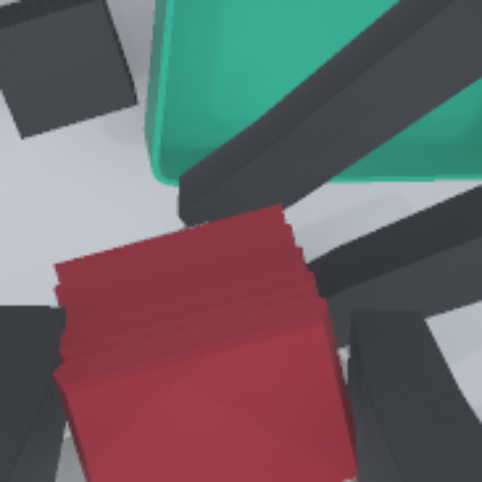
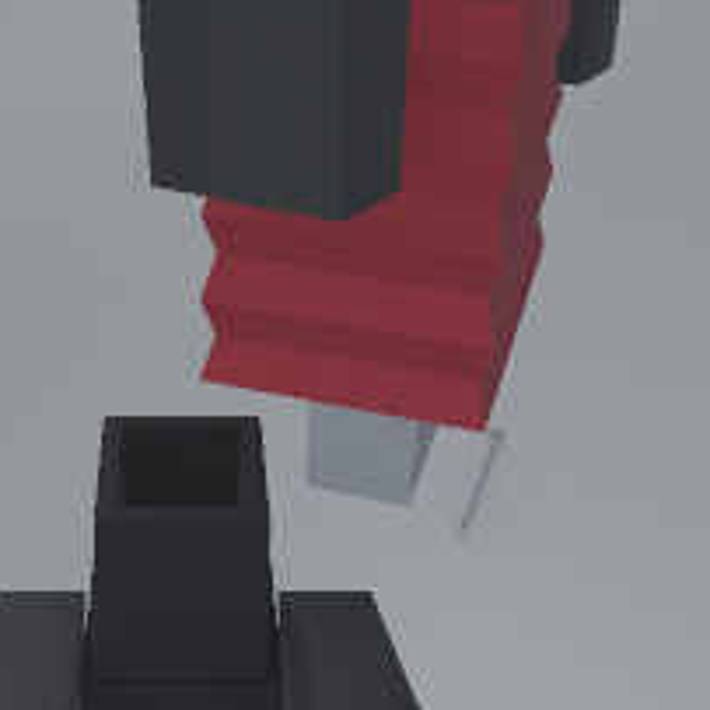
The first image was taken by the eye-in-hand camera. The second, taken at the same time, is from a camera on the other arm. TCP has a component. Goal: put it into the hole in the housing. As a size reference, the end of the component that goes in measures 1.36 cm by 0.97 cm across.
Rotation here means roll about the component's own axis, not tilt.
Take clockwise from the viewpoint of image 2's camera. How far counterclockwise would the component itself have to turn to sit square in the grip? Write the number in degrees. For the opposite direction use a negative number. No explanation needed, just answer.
-14

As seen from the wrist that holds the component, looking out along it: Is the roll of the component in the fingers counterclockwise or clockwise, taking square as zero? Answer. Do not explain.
Counterclockwise

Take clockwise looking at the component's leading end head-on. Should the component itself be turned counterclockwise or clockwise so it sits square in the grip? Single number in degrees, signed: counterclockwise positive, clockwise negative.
14

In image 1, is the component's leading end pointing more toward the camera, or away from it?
Away
